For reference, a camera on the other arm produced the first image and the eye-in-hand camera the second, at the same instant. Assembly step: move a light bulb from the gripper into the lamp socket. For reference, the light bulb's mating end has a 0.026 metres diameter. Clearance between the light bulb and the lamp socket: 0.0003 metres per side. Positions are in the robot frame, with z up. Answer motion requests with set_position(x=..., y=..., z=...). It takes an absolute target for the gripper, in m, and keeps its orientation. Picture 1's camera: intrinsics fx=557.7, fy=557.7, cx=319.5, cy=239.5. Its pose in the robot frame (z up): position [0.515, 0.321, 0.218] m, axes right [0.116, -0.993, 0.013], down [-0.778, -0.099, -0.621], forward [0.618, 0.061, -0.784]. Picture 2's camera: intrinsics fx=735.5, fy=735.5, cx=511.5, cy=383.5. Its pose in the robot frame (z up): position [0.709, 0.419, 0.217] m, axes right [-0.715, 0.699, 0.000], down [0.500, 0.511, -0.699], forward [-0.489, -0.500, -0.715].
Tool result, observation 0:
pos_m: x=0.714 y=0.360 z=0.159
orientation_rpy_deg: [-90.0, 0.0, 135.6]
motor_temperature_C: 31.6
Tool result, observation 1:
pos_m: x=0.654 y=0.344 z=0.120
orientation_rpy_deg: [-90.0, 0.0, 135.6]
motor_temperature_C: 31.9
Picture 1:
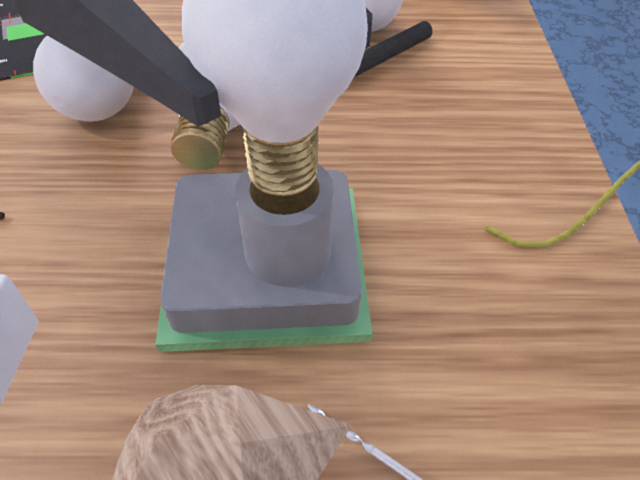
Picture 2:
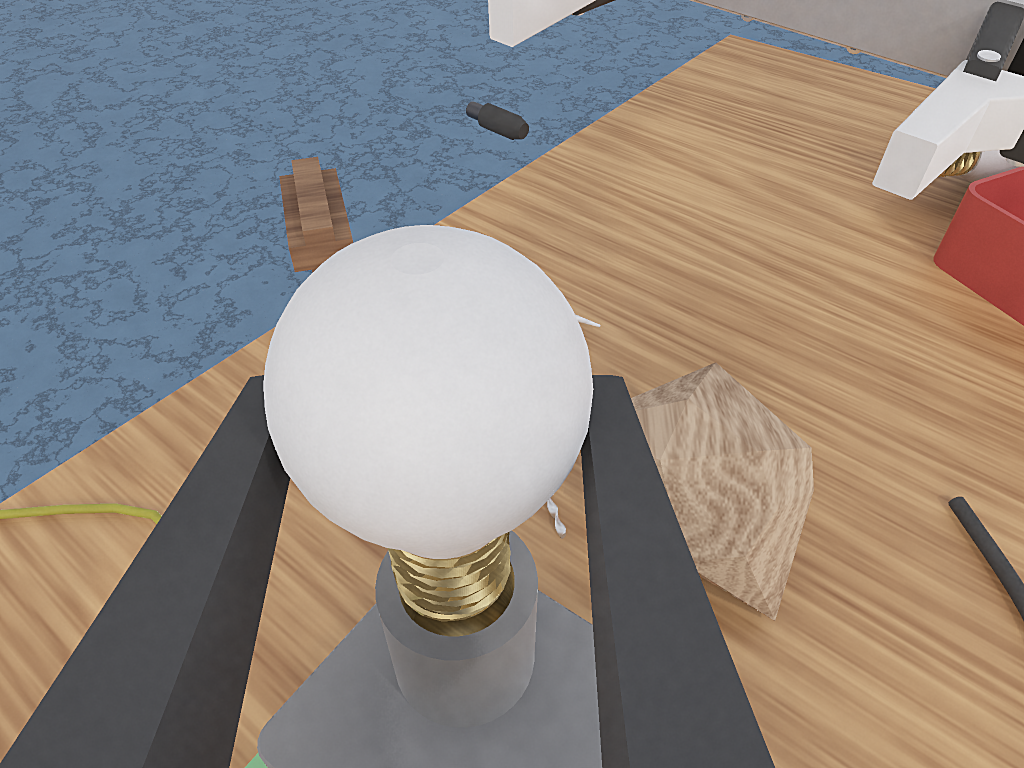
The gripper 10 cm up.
set_position(x=0.654, y=0.344, z=0.220)
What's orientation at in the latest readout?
[-90.0, 0.0, 135.6]
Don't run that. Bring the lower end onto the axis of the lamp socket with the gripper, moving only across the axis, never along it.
set_position(x=0.653, y=0.344, z=0.120)
